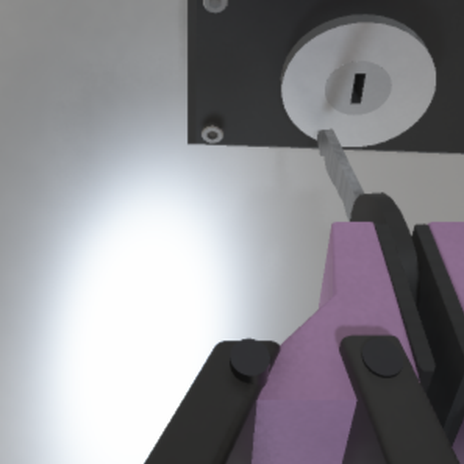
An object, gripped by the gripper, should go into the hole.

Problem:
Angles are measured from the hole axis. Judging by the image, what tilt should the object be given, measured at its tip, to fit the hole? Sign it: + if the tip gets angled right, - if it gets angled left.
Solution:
10°
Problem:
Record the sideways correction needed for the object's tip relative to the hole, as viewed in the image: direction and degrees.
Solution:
Right, 10°
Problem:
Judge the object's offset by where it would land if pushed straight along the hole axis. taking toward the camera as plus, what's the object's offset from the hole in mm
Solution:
-7.5 mm
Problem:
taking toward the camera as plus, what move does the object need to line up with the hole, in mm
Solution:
+7.5 mm
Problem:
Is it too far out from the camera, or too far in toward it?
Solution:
Too far out from the camera, 7.5 mm.
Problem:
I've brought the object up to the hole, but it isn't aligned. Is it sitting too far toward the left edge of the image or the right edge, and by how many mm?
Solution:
The left edge, 8.9 mm
